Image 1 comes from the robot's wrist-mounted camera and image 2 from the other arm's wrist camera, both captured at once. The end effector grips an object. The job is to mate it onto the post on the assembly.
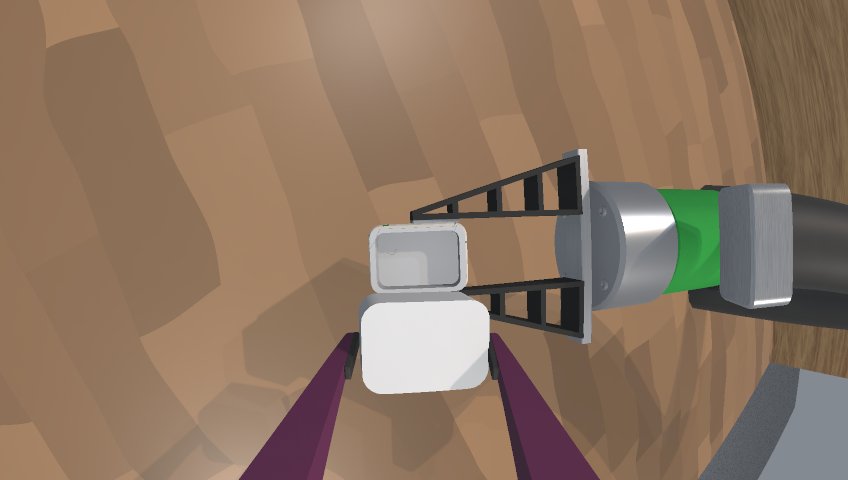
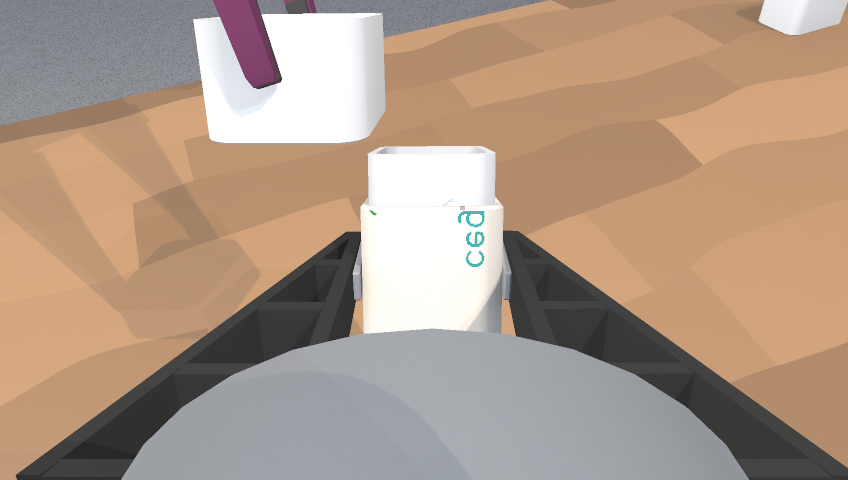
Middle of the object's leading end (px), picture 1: [416, 333]
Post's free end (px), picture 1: [417, 260]
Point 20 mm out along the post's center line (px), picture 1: [416, 264]
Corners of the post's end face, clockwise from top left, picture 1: [368, 229], [464, 225], [466, 290], [371, 293]
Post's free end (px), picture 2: [431, 149]
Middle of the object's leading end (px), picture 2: [307, 122]
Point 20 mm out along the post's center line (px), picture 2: [431, 55]
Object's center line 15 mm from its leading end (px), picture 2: [301, 52]
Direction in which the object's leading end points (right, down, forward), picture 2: [0.01, 0.93, 0.37]
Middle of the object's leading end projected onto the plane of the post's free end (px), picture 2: [308, 150]
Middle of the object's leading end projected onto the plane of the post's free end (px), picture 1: [416, 329]
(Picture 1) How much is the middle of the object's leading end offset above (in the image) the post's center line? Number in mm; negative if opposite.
-27.4
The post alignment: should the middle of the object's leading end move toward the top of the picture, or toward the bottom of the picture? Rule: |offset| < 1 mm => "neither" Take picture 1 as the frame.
Up
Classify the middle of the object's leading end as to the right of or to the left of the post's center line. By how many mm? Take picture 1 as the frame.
0.5 mm left
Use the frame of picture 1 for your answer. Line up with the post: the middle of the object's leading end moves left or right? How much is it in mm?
0.5 mm right
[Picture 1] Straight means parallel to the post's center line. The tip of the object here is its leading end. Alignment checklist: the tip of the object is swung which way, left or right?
left
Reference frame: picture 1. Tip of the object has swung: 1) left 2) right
1
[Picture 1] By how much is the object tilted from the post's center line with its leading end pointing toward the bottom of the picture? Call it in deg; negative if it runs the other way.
0
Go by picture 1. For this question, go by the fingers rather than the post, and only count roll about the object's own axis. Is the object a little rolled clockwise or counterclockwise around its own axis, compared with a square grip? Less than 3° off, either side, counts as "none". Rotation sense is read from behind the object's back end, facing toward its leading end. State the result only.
none
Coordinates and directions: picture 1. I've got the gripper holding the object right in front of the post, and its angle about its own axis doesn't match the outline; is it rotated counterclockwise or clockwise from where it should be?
It's rotated 2° clockwise from where it should be.
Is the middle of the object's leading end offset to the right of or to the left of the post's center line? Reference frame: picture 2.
Left
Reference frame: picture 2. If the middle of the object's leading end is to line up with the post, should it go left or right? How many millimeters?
27.1 mm right
